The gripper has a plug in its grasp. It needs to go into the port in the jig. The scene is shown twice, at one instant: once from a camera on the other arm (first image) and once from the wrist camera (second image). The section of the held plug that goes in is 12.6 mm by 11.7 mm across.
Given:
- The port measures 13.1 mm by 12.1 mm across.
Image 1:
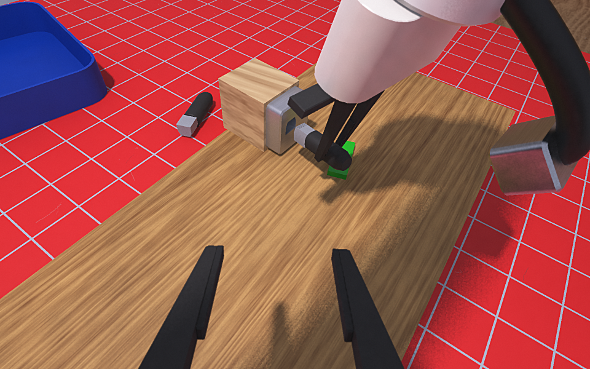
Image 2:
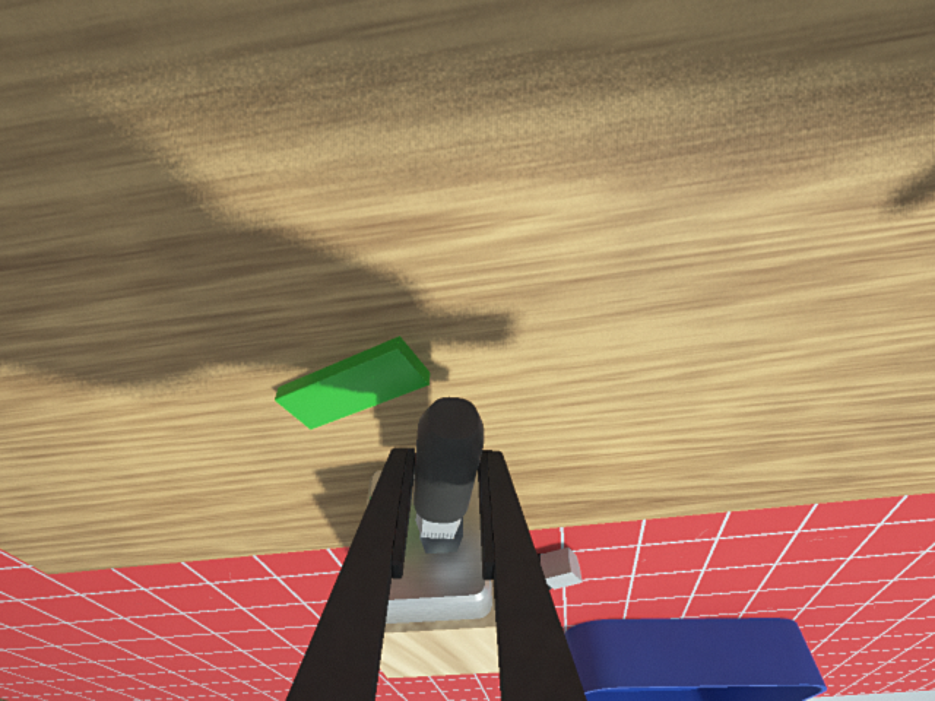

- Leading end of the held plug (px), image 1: (299, 130)
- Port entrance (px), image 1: (290, 125)
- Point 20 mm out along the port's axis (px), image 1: (310, 136)
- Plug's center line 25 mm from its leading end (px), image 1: (321, 146)
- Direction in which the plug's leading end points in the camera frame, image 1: [-0.65, -0.55, 0.53]
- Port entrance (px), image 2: (441, 533)
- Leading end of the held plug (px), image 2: (438, 518)
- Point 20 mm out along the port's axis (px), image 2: (432, 498)
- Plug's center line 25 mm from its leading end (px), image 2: (444, 477)
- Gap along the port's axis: 0.009 m
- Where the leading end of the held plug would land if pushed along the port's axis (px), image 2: (442, 532)
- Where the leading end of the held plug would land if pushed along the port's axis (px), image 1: (290, 125)
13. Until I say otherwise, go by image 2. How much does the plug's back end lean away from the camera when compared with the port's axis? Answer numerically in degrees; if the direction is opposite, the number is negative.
-8
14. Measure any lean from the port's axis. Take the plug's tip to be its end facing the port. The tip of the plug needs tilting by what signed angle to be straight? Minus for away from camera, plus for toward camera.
+8°
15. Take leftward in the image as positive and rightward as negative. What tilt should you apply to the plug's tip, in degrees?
-10°
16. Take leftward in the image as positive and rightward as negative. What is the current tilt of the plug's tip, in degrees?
10°
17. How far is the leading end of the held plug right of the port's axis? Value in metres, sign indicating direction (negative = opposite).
0.000
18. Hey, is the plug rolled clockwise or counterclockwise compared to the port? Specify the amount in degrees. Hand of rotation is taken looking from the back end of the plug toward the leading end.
Clockwise, 2°
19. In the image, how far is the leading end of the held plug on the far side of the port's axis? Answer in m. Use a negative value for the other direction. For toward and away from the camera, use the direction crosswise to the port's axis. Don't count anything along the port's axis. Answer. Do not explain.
0.000
